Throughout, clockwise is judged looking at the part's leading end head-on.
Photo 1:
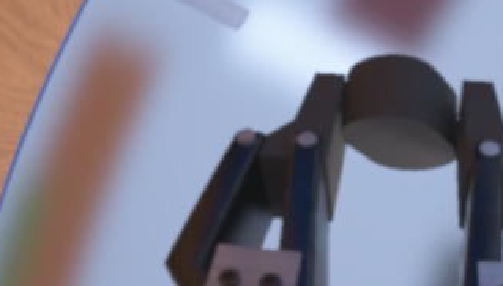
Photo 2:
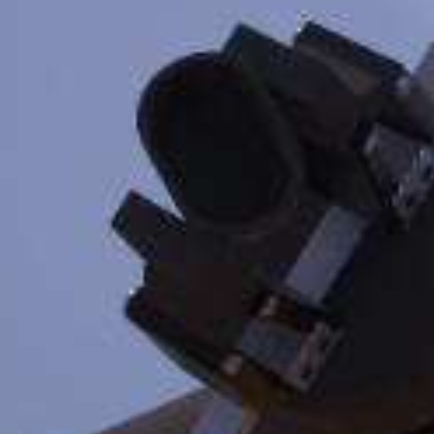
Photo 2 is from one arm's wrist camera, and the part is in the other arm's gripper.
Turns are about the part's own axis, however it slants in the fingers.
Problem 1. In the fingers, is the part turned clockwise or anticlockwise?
Clockwise

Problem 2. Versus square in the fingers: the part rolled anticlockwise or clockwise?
Clockwise
